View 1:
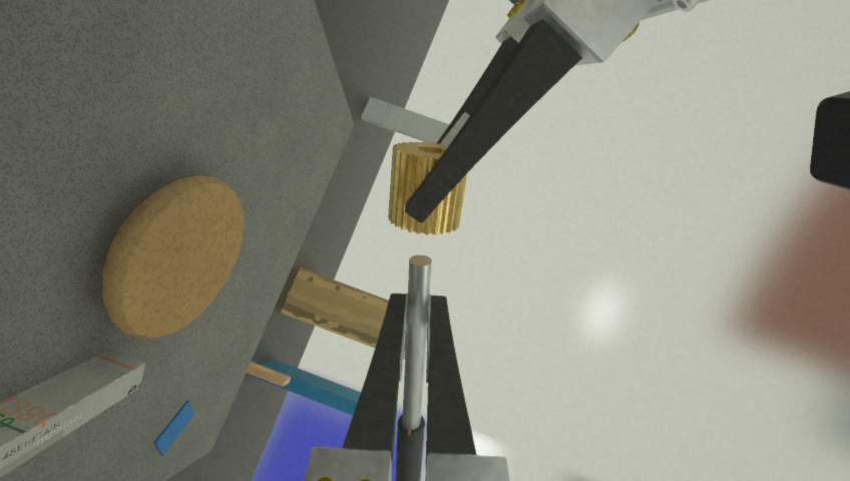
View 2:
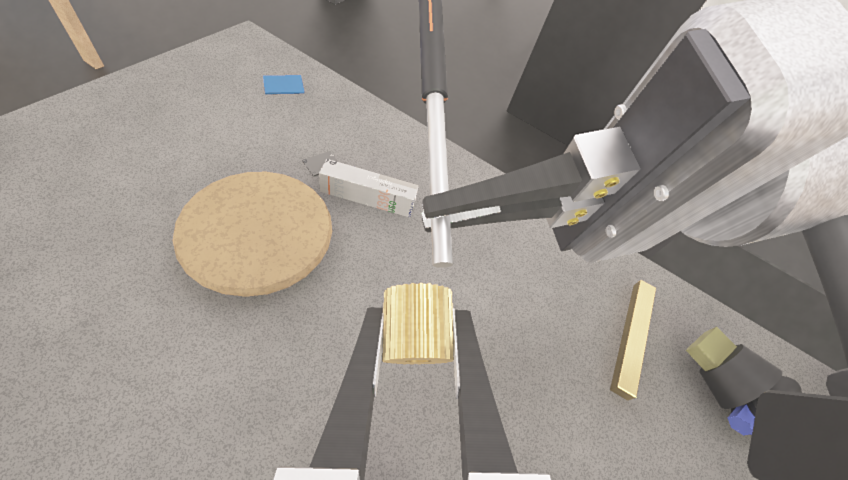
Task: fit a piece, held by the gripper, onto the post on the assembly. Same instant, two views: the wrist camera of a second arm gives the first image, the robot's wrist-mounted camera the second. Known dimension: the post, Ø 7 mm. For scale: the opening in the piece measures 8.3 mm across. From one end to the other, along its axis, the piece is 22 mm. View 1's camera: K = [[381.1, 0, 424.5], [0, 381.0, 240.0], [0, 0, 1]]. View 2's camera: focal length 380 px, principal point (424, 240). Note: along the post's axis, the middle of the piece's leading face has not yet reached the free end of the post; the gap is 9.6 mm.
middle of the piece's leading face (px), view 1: (424, 220)
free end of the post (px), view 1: (420, 260)
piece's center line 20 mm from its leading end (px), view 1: (431, 156)
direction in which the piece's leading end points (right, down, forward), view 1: [-0.10, 0.90, 0.42]
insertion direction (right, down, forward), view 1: [-0.06, 0.90, 0.43]
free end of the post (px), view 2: (442, 264)
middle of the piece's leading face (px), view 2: (417, 292)
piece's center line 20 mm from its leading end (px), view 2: (418, 354)
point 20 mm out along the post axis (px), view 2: (445, 323)
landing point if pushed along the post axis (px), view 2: (417, 265)
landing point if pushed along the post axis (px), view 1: (422, 247)

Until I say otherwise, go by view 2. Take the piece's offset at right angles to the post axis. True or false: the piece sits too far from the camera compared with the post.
False

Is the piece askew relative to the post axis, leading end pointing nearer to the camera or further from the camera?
further
